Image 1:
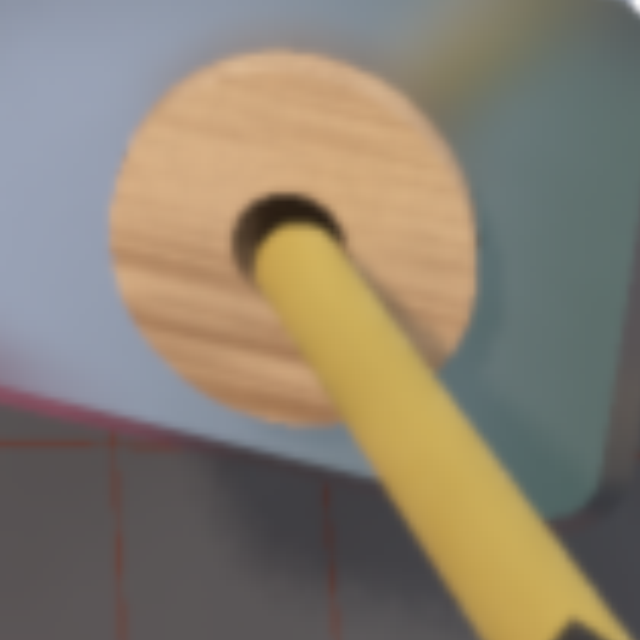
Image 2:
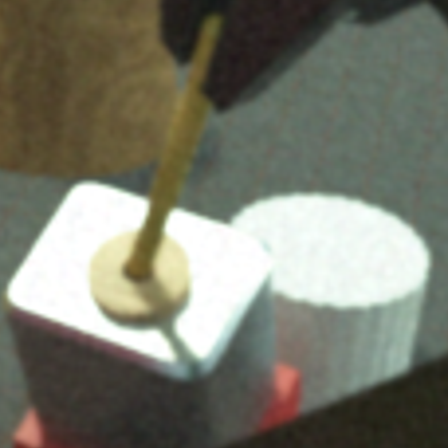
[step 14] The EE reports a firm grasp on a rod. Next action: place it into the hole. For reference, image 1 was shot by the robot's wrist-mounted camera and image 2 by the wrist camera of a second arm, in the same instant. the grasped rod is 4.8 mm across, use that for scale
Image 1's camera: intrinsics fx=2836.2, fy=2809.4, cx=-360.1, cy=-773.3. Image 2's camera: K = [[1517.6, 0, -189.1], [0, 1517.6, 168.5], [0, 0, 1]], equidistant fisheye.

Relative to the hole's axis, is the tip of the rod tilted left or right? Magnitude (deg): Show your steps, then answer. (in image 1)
Tip at [299, 269]
30 mm back along its center line: [473, 522]
If it were straight, that would be at [262, 529]
The difference has a component of 209.9 px right
At about 24.2 px/mm, that's 209.9 / 24.2 = 8.7 mm
Its rear end leans asin(8.7 / 30) = 17° that way, so its tip points left
Final answer: 17 degrees left
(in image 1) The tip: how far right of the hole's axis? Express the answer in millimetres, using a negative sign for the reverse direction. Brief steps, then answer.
Tip at [299, 269], hole at [289, 249]
Gap along the axis ≈ 1.7 mm
Pushed straight in, it lands at [301, 257]
Its miss has a component of 12.8 px right
Scale that way ≈ 19.09 px/mm
Offset = 12.8 / 19.09 = 0.7 mm
Final answer: 0.7
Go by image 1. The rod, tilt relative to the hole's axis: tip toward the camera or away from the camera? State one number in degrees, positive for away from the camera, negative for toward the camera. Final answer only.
4
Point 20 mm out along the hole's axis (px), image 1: [265, 404]
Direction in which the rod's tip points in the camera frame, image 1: [-0.02, 0.00, 1.00]
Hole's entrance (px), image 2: [138, 268]
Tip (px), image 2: [139, 265]
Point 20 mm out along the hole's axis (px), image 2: [126, 197]
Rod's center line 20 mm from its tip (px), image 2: [162, 200]
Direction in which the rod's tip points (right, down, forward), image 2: [-0.02, 0.59, 0.81]
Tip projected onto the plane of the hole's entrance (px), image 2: [140, 271]
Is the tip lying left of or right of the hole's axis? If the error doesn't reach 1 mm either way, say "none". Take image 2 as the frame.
none
